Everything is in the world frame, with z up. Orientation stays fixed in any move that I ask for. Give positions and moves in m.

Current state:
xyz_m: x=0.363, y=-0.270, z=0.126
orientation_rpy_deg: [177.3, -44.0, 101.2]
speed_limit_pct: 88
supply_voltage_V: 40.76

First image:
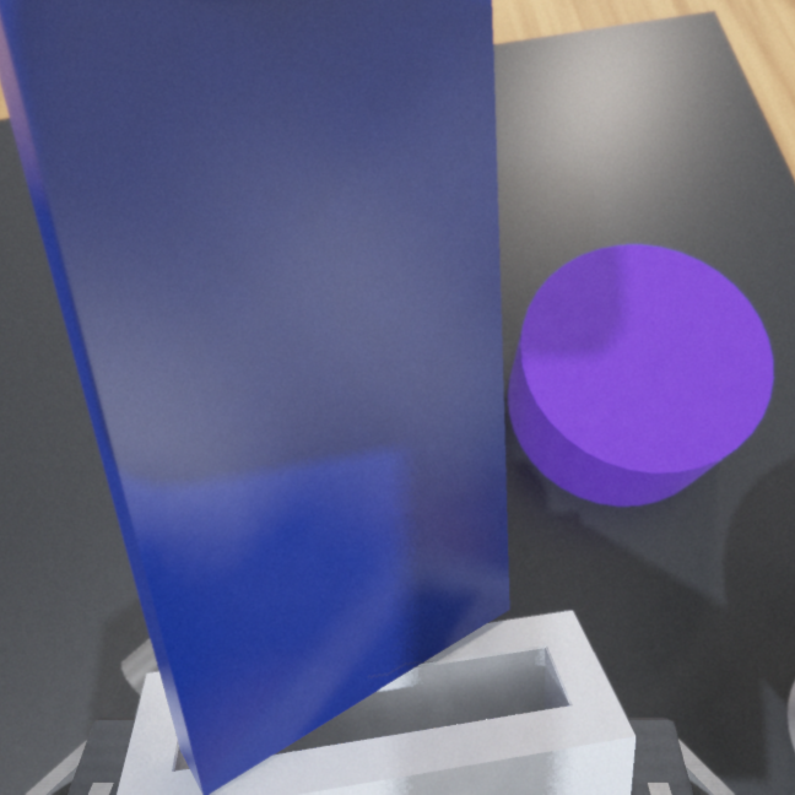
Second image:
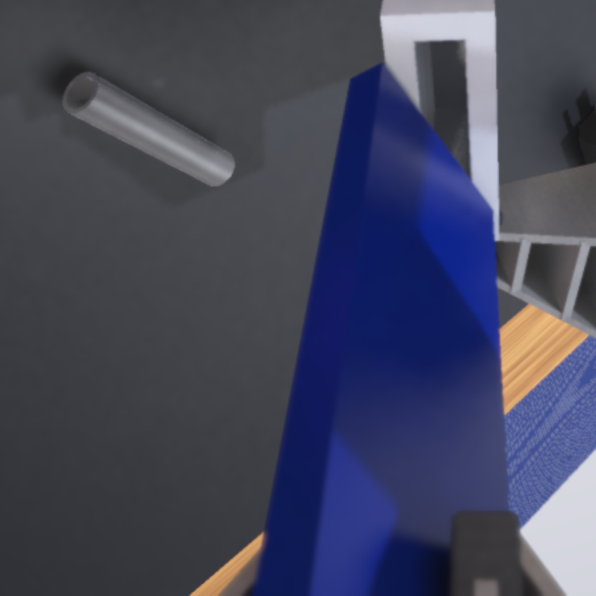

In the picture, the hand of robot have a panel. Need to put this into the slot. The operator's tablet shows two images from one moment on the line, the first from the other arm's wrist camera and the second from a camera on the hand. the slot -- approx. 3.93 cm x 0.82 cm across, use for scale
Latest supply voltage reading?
40.76 V
